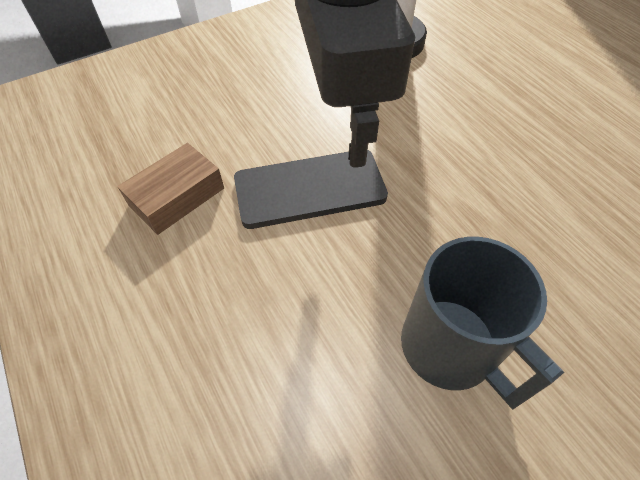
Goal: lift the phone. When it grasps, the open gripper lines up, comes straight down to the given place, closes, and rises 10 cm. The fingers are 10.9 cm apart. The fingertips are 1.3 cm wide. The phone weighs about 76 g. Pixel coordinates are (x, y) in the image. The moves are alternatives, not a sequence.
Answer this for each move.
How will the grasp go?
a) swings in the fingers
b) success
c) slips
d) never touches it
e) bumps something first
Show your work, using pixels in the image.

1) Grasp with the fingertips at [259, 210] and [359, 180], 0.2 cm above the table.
Way in: a finger hits the phone at [256, 202].
Answer: e

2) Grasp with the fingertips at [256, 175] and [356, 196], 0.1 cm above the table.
Way in: a finger hits the phone at [252, 174].
Answer: e

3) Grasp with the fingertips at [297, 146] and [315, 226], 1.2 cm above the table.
Way in: clear.
Between the pads: nothing. They close 0.3 cm short of it.
Answer: d

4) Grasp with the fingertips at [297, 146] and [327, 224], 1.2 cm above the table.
Way in: clear.
Between the pads: nothing. They close 0.3 cm short of it.
Answer: d

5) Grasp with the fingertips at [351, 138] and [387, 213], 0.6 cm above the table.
Way in: clear.
The fingers overlap it by 0.3 cm from their tips.
Width at the pads: 7.1 cm
Once gripped, the pads press on it head-on.
Weight: about 76 g
Center of mass: [309, 187], 6.4 cm horizontally from the middle of where it's gripped
The pads can hold that.
Answer: b
